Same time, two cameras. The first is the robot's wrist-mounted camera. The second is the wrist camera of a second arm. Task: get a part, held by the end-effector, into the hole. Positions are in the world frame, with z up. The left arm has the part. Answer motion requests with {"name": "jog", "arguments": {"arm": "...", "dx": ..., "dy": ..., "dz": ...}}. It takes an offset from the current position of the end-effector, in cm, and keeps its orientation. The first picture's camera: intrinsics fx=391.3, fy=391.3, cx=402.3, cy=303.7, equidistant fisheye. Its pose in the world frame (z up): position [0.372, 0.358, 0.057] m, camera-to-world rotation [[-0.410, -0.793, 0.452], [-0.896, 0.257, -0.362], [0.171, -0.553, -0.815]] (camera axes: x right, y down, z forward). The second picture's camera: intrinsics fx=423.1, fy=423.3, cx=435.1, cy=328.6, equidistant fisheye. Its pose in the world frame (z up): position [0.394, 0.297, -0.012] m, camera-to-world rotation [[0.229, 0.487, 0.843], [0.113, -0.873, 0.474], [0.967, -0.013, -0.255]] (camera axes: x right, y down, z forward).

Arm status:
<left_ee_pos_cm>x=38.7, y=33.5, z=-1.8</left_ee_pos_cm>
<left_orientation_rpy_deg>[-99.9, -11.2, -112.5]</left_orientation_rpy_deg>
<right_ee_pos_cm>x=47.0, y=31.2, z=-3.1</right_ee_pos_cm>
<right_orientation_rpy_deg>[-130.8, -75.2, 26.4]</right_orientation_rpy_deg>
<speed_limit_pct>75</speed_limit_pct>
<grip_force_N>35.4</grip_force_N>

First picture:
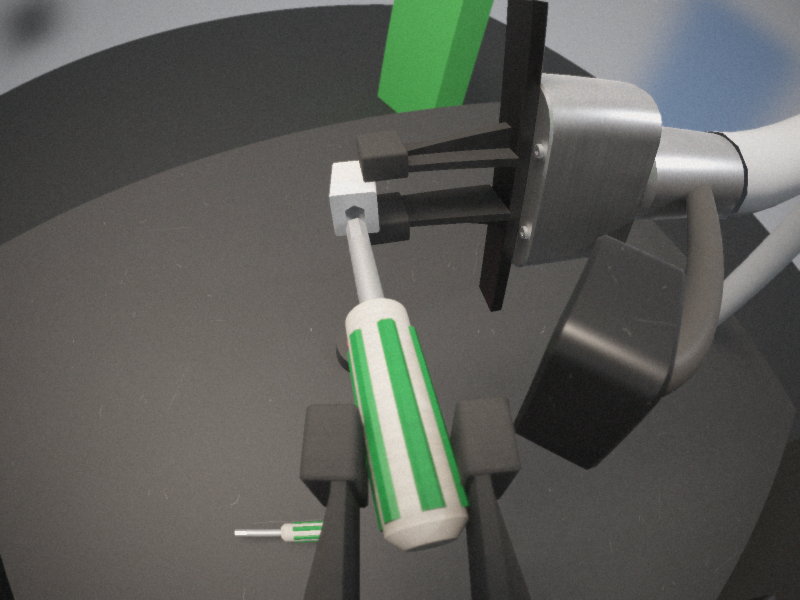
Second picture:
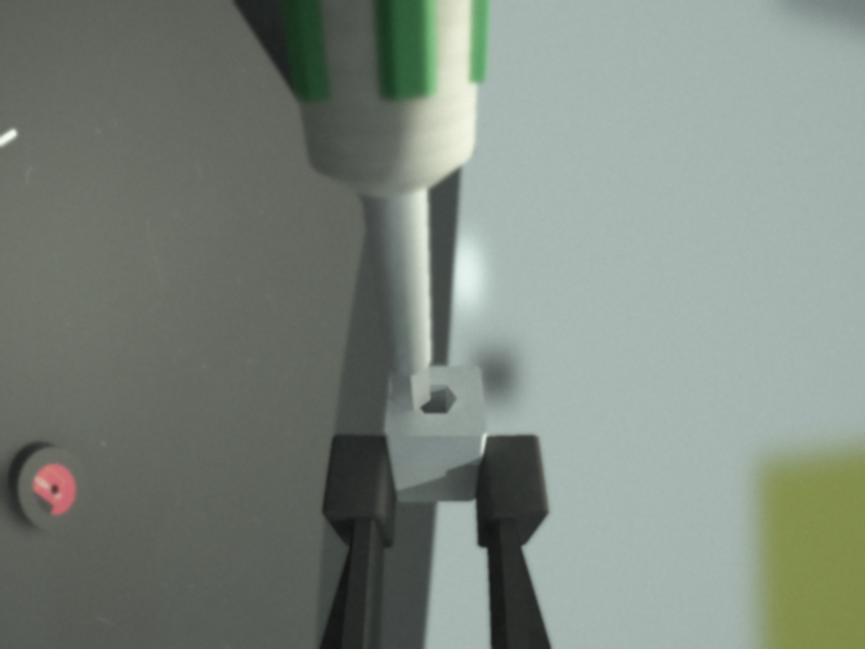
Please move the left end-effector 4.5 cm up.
{"name": "jog", "arguments": {"arm": "left", "dx": 0.0, "dy": 0.0, "dz": 4.5}}
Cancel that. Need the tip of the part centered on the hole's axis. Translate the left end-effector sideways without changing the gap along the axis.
{"name": "jog", "arguments": {"arm": "left", "dx": 0.1, "dy": 0.0, "dz": 0.4}}
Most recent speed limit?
75%
